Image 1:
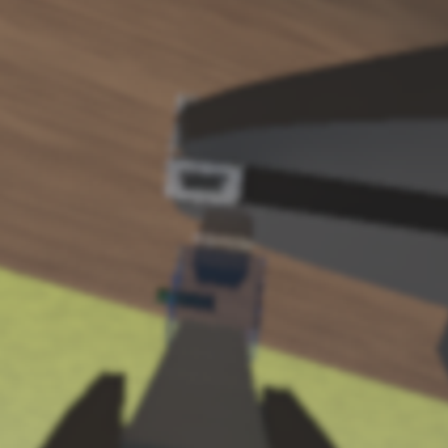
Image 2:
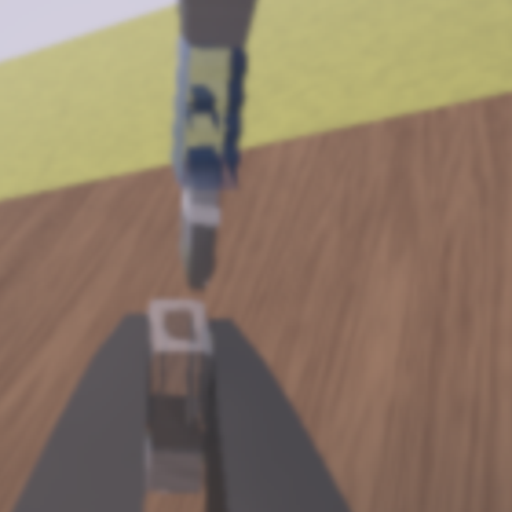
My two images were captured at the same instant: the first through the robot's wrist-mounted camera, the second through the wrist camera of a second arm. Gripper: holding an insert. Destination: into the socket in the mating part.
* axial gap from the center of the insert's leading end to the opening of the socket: 11.4 mm
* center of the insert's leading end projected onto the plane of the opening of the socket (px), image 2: [190, 342]
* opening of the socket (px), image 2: [179, 323]
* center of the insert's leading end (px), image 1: [228, 210]
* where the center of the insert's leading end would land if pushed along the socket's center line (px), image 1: [230, 181]
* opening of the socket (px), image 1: [202, 182]
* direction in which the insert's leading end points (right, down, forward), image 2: [-0.03, 0.96, 0.29]
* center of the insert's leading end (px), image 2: [194, 284]
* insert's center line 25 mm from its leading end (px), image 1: [218, 284]

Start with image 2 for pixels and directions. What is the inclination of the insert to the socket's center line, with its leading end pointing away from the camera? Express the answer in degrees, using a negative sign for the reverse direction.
-3

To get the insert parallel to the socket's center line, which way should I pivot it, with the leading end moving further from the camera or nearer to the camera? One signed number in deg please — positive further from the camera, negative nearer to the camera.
3
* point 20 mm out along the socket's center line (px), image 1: [197, 236]
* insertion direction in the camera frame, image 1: [0.14, -0.55, 0.82]
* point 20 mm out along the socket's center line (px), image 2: [186, 221]
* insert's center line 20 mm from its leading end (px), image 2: [202, 171]

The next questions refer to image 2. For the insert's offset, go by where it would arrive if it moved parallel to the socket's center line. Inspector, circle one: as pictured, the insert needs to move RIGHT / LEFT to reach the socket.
Left

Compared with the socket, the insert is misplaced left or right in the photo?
Right

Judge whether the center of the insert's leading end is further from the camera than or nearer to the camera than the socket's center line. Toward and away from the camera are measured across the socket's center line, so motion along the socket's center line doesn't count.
nearer

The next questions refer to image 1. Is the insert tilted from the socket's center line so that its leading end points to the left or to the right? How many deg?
3° right

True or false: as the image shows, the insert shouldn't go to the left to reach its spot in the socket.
False

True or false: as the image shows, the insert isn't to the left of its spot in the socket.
True
